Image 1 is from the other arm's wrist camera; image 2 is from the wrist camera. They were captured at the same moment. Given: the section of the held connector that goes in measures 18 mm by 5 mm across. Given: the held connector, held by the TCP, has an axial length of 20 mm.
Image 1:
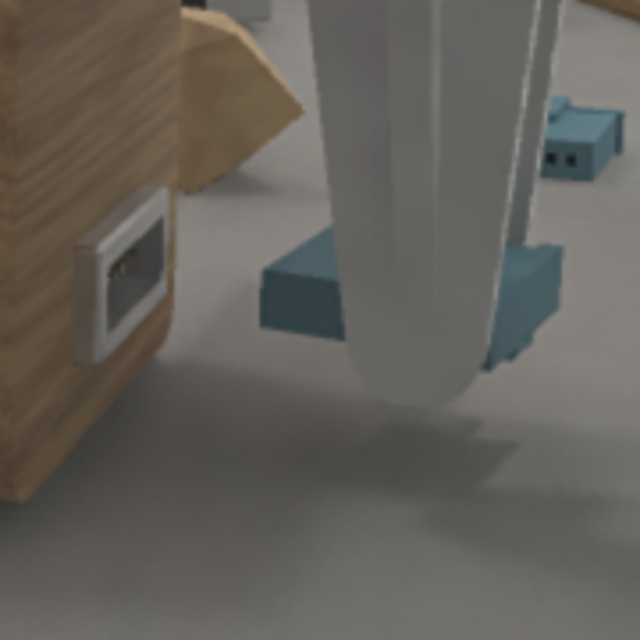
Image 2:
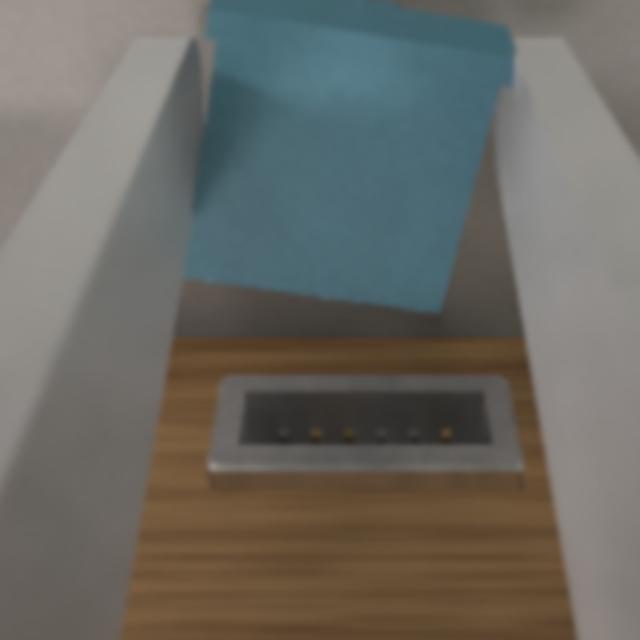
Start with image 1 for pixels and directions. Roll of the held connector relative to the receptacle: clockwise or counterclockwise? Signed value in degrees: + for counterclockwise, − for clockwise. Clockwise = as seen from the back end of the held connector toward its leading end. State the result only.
1

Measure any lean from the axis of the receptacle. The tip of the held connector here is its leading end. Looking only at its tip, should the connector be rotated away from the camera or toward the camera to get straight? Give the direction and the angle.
Toward the camera, 10°

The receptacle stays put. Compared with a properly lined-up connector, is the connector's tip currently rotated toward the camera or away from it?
The tip is rotated 10° away from the camera.

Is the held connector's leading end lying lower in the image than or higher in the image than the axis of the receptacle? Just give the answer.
Higher

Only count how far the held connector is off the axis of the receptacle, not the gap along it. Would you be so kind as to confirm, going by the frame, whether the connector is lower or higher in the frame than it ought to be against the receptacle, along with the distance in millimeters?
Higher, 1.4 mm

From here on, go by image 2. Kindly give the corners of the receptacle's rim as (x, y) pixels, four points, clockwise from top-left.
(245, 391), (484, 391), (493, 445), (238, 445)

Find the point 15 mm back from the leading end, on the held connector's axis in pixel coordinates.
(350, 88)

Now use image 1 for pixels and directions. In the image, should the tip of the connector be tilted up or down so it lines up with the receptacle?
down

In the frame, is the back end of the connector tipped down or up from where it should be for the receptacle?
down

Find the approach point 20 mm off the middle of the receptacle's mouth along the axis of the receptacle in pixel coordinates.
(370, 293)

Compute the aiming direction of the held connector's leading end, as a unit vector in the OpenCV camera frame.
[-0.92, -0.10, 0.38]

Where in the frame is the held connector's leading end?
(299, 270)

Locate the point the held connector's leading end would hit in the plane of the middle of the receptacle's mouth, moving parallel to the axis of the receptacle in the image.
(147, 258)

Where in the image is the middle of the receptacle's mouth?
(136, 273)

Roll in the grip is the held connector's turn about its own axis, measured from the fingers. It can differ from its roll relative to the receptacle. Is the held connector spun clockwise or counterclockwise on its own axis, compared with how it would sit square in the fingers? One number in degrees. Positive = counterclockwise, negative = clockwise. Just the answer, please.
1

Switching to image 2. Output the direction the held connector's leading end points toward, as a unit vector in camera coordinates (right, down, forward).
[-0.18, 0.90, 0.40]

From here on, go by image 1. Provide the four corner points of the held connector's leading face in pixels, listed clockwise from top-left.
(259, 268), (338, 217), (335, 272), (257, 327)

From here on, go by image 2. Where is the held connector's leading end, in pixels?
(312, 277)

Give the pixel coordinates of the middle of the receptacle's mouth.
(365, 417)

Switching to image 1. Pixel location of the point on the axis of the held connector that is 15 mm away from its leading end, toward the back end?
(468, 297)

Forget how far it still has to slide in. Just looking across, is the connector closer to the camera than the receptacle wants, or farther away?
farther away

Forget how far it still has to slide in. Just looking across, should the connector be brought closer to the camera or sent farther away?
closer

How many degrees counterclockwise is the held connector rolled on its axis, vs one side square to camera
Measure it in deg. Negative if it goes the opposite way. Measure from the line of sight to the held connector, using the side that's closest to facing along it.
17

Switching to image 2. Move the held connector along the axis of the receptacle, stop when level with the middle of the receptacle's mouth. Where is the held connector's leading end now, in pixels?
(314, 420)

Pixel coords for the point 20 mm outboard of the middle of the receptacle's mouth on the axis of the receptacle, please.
(367, 193)
